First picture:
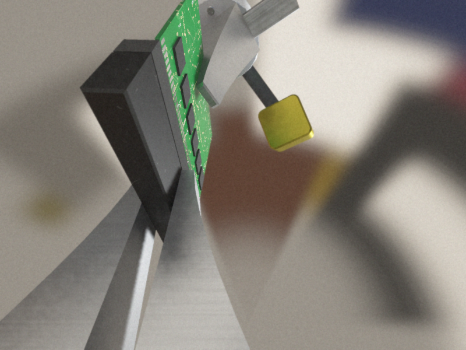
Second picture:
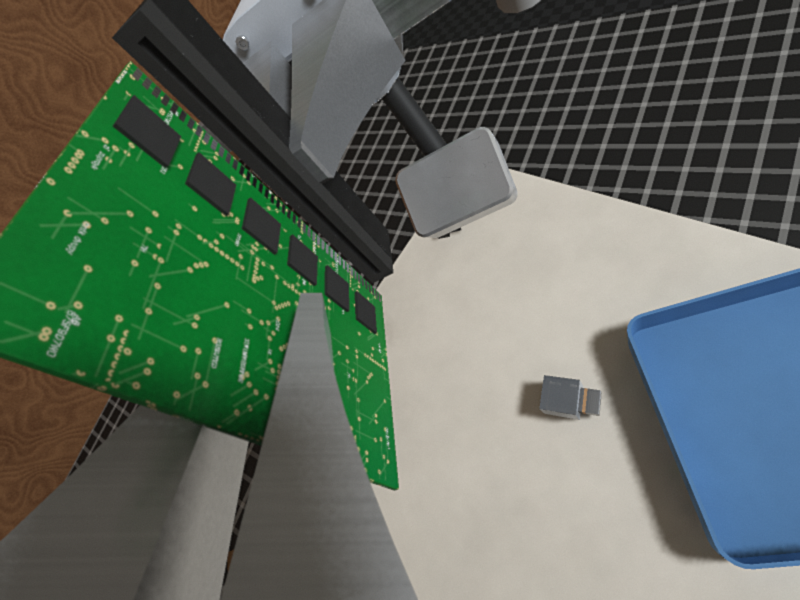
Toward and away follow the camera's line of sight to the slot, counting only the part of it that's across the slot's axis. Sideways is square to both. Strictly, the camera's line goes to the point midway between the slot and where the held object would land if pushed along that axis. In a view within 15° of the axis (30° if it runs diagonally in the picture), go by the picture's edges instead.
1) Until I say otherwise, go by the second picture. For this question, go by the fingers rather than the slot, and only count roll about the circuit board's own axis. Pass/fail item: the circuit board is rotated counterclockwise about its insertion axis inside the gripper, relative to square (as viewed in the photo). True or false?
True
